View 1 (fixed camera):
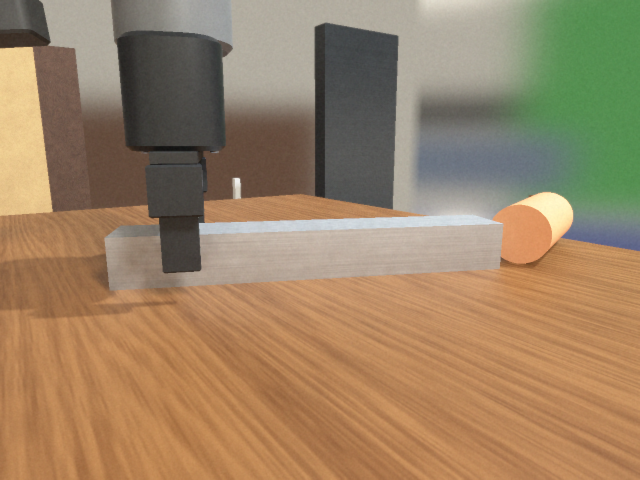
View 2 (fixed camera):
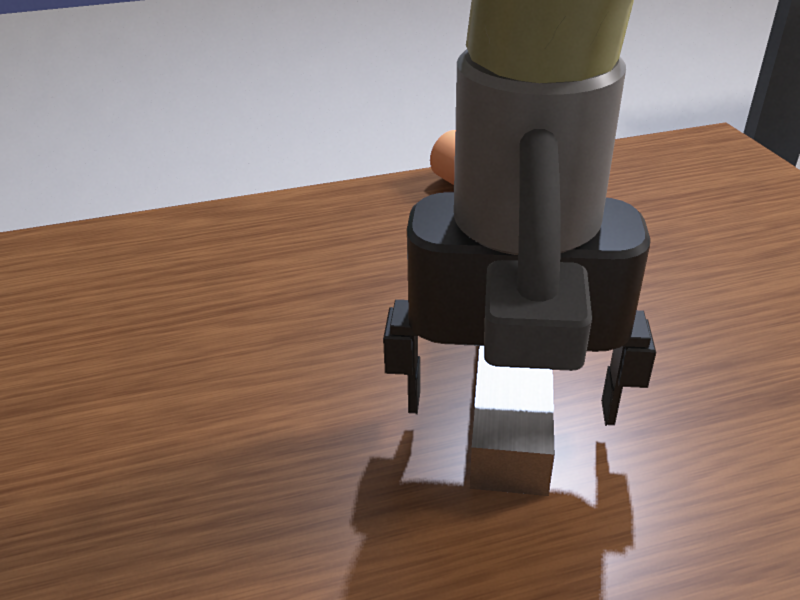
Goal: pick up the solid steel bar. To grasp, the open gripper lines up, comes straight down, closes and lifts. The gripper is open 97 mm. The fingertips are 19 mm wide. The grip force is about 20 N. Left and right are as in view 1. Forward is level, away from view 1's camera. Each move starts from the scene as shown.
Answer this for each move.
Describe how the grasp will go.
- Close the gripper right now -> It swings in the fingers, since they grip too far from its center of mass.
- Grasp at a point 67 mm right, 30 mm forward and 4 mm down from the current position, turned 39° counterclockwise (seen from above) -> A finger hits the solid steel bar on the way in.
